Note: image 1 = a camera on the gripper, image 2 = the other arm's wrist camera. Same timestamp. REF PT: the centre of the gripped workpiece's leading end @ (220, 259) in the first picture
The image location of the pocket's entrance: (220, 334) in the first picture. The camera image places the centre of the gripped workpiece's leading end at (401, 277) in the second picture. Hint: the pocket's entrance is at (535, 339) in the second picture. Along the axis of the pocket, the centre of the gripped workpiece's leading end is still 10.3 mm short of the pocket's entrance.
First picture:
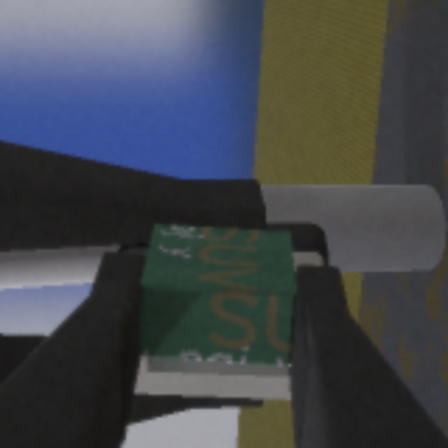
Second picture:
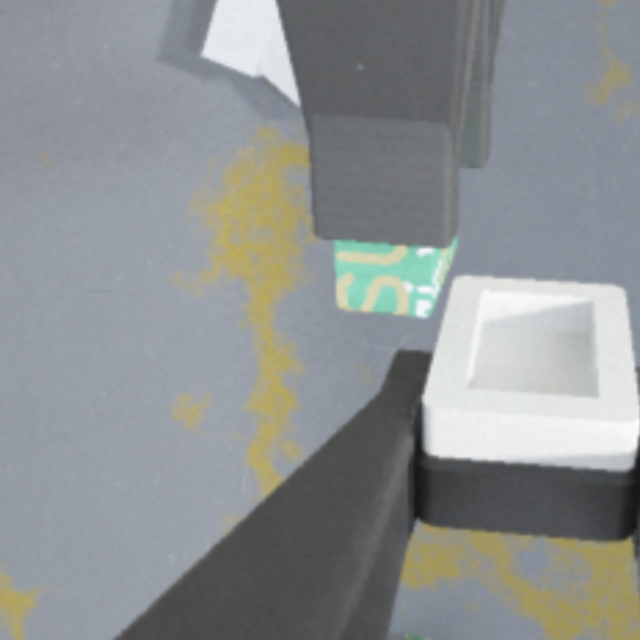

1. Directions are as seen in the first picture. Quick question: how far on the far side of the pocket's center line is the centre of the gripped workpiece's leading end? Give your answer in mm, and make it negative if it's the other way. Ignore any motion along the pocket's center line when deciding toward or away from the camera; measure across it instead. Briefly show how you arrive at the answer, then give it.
The first picture: leading end at (220, 259), pocket at (220, 334)
The second picture: leading end at (401, 277), pocket at (535, 339)
Let g be the gap along the axis, d the offset away from the first picture's camera, and s the offset to the right in the first picture
s ≈ -1.2 mm
In the first picture it looks -15.3 mm out along the axis: 0.51 g + 0.86 d = -15.3
In the second picture it looks 9.1 mm out along the axis: 0.86 g - 0.03 d + 0.5 s = 9.1
Solving: g = 10.4 mm, d = -24.0 mm
=> -24.0
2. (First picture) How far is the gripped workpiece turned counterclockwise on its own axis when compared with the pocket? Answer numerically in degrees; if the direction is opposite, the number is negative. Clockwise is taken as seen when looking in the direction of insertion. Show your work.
Across its leading end, its midline runs from (157, 256) to (284, 263)
Matched to the pocket, that would run from (157, 258) to (284, 261)
So it's rolled about 2° clockwise
=> -2
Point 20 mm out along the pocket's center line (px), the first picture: (217, 383)
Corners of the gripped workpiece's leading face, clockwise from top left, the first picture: (157, 226), (286, 233), (282, 292), (156, 285)
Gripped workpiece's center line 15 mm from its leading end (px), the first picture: (218, 293)
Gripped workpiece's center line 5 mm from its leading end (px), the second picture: (401, 251)
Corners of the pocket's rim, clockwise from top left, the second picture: (482, 291), (593, 298), (599, 398), (464, 388)
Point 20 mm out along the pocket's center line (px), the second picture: (541, 236)
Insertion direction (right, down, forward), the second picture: [-0.02, 0.90, 0.43]
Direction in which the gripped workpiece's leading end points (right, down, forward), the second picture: [-0.02, 0.91, 0.42]
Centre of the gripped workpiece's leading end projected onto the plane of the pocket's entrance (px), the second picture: (402, 328)
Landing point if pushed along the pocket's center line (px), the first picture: (222, 239)
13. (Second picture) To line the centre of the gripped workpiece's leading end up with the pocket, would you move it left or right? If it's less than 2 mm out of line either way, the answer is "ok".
Right
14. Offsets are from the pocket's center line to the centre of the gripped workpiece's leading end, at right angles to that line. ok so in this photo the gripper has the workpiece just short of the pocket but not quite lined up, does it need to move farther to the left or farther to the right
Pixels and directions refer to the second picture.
farther to the right
